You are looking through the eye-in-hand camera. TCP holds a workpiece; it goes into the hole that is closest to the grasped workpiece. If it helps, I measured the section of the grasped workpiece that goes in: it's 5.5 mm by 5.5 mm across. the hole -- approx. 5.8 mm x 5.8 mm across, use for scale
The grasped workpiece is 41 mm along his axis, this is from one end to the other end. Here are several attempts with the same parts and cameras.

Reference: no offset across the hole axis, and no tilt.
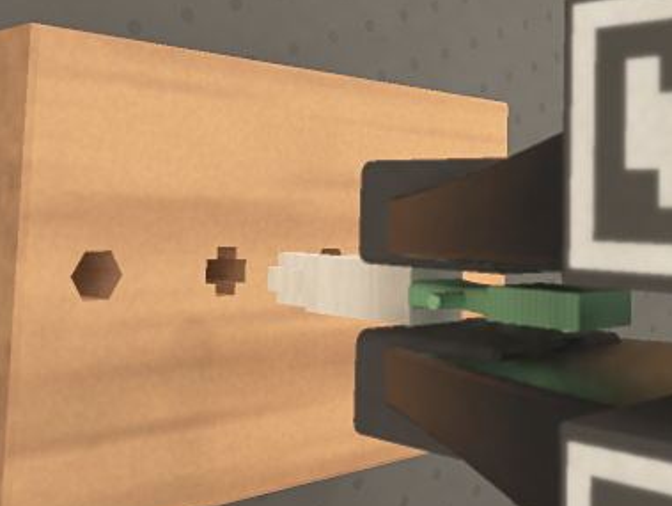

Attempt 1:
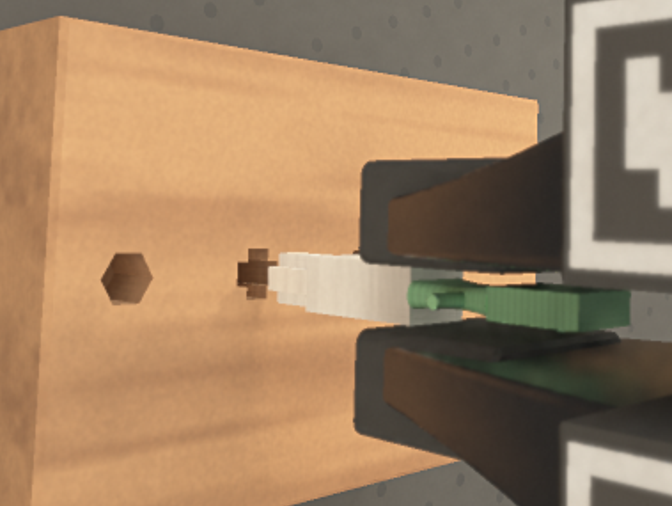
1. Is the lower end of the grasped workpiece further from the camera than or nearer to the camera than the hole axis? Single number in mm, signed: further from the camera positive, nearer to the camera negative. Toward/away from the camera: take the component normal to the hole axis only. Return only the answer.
0
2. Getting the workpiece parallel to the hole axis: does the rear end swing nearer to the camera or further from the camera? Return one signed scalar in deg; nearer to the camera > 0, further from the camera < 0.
0
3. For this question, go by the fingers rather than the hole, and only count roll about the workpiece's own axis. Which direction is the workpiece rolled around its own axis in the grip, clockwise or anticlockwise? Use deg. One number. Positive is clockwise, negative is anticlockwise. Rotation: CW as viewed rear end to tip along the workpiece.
0
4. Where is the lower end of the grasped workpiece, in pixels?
(286, 277)

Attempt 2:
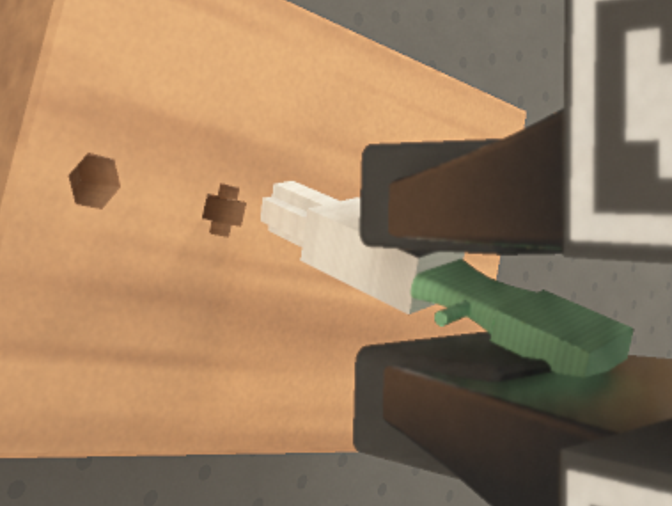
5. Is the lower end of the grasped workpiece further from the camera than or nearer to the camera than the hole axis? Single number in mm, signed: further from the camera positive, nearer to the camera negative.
+1
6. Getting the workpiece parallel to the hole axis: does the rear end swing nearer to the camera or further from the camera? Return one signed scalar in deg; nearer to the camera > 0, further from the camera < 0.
+6
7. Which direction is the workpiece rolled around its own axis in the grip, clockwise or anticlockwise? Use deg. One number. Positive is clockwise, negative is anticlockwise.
-11
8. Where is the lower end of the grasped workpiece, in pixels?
(279, 205)

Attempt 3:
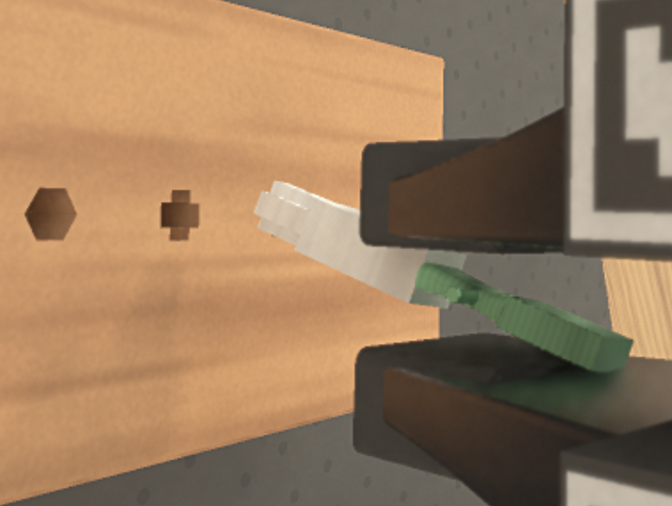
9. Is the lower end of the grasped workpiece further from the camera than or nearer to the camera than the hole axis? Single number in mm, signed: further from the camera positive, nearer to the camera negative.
+2
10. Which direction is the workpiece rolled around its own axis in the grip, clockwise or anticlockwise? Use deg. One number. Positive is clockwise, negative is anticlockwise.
+8
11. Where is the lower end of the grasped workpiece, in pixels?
(273, 205)

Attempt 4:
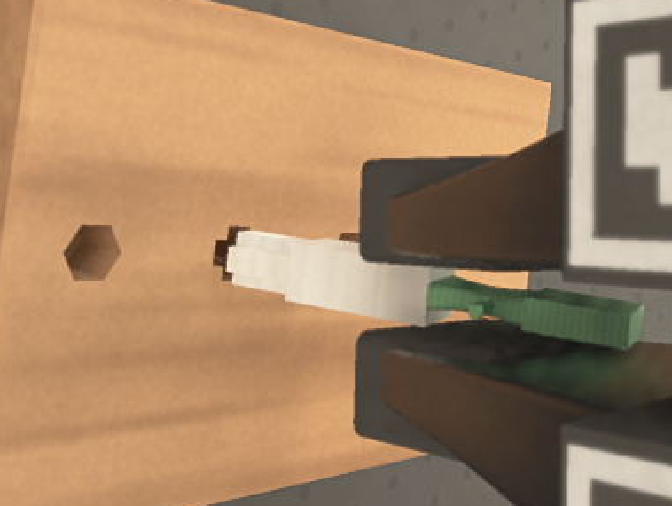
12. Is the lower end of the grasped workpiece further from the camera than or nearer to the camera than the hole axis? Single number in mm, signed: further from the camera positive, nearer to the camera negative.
-1
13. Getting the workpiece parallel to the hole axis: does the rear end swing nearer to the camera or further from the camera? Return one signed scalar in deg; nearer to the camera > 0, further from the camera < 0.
+20
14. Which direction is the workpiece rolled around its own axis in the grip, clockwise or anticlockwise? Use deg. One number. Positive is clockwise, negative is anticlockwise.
-2
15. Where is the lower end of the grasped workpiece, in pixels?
(241, 256)

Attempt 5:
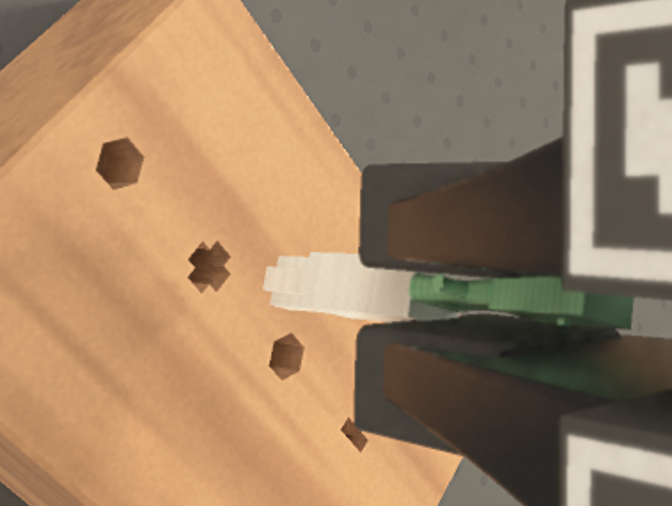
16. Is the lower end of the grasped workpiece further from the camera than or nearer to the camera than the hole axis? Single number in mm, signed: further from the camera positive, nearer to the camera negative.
+2
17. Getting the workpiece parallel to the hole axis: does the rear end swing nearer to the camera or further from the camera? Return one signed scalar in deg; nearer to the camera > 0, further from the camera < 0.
+1
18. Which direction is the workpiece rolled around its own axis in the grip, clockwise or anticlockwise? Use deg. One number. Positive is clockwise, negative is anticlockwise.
+12
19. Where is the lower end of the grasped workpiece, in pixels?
(282, 282)

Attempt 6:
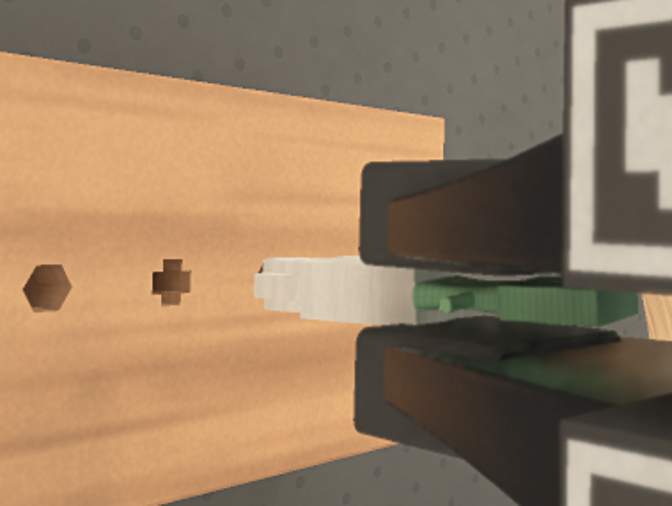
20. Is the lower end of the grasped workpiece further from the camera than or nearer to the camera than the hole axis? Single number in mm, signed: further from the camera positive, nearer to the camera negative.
-3
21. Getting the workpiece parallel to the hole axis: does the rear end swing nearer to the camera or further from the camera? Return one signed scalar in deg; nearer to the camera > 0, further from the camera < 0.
+3
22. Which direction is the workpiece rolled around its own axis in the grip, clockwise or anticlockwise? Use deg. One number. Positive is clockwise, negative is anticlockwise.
-4
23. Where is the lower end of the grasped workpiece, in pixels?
(271, 283)
